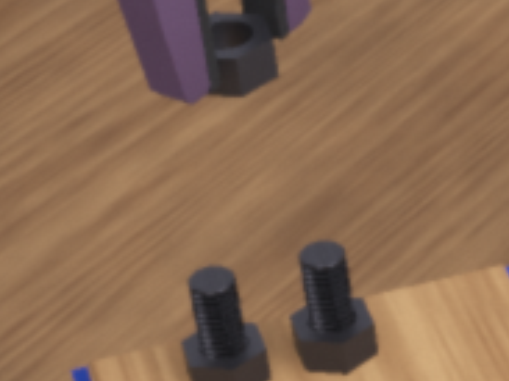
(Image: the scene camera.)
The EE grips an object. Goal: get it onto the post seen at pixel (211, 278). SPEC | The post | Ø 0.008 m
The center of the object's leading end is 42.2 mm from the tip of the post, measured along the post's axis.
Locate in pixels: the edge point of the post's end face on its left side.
(187, 282)
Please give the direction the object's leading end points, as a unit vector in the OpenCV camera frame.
[0.03, 0.76, 0.65]
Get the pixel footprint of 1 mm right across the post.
6.3
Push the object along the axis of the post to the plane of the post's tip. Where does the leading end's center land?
(270, 303)
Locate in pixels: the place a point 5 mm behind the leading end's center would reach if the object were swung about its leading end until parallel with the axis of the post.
(226, 45)
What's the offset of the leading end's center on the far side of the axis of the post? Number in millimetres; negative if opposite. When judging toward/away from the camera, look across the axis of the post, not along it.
-10
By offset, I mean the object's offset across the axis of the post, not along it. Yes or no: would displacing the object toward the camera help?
No
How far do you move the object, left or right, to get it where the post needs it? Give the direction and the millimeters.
9 mm left
